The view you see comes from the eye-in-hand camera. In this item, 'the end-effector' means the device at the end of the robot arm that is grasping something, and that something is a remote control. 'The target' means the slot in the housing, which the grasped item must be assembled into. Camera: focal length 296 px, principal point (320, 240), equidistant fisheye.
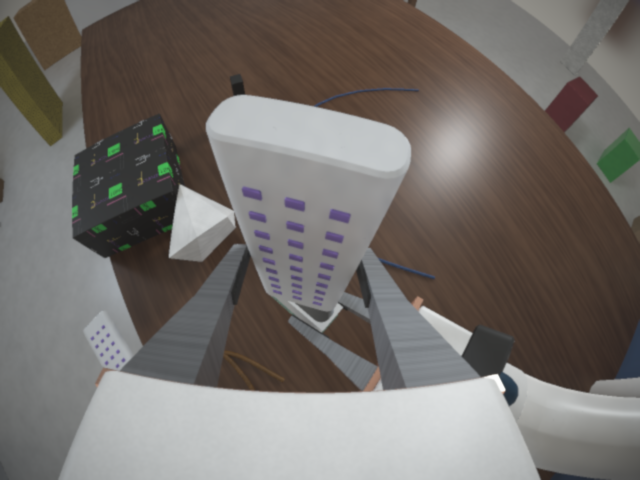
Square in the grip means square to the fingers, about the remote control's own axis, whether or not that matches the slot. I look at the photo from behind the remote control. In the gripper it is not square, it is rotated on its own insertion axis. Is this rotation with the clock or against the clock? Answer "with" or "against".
with

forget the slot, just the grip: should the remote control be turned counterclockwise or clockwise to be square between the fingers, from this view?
counterclockwise

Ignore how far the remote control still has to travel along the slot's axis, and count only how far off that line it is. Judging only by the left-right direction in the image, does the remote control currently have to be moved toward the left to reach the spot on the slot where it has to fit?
No

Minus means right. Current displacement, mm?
3.4 mm

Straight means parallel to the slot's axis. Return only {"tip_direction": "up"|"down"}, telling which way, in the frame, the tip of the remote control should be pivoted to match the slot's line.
{"tip_direction": "up"}

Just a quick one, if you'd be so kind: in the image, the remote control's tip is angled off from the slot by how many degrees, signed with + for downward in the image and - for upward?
+3°

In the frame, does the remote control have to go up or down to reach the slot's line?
It has to go up in the frame.

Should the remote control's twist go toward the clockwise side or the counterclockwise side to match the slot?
clockwise

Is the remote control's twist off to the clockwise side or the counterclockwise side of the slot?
counterclockwise

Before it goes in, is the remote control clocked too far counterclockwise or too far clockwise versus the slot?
counterclockwise
